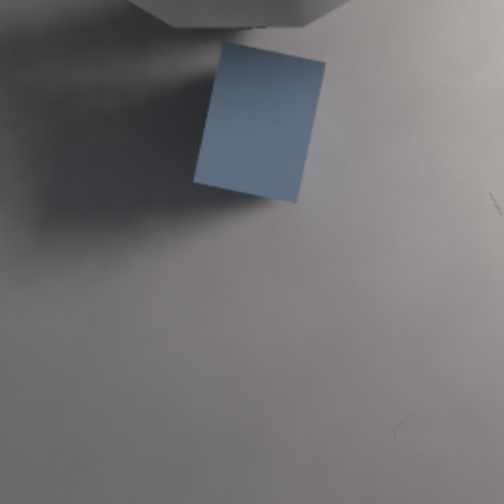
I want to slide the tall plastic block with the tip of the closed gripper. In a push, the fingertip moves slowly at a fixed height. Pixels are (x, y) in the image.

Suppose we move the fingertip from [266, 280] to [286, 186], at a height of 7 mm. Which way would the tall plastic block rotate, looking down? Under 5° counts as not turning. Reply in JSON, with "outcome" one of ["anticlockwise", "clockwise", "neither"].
{"outcome": "anticlockwise"}
